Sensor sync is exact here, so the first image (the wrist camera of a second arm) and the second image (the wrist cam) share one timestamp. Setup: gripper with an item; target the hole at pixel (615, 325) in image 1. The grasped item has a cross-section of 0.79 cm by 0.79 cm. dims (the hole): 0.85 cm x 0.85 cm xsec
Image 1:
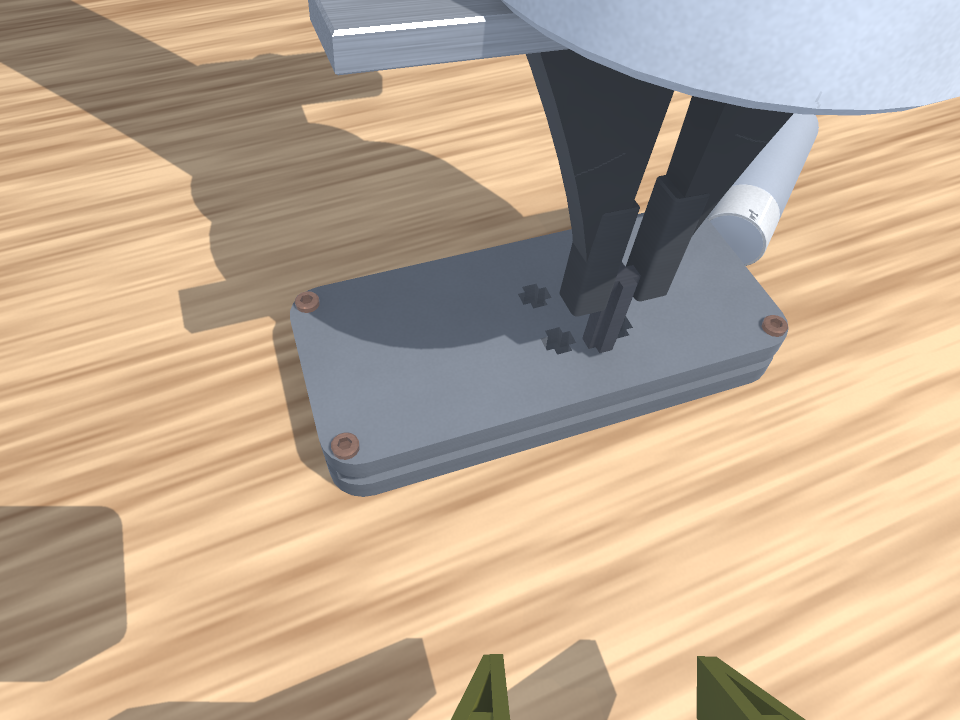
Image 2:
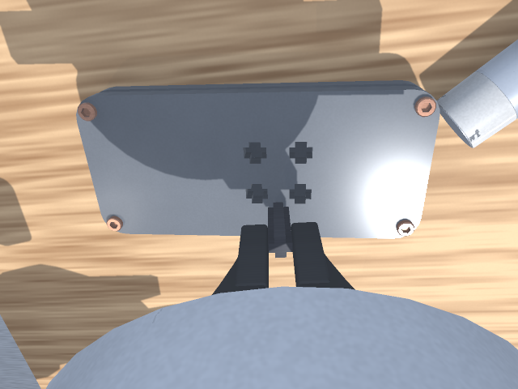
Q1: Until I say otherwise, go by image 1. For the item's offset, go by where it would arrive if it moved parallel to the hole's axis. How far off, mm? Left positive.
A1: 3.1 mm
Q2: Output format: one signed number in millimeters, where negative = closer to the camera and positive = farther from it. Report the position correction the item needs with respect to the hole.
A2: 9.5
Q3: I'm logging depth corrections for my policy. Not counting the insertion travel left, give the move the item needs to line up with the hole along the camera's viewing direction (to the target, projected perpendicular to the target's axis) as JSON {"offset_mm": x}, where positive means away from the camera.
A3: {"offset_mm": 9.5}
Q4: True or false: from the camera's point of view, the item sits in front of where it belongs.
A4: True
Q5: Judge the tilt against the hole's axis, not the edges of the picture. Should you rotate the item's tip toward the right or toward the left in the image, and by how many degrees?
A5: Toward the right, 3°
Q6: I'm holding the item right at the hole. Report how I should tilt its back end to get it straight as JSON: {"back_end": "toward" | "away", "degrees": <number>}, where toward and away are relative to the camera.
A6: {"back_end": "toward", "degrees": 2}
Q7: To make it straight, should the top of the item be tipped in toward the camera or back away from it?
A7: It should be tipped 2 degrees in toward the camera.
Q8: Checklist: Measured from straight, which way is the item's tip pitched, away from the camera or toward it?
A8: The tip is pitched 2° toward the camera.
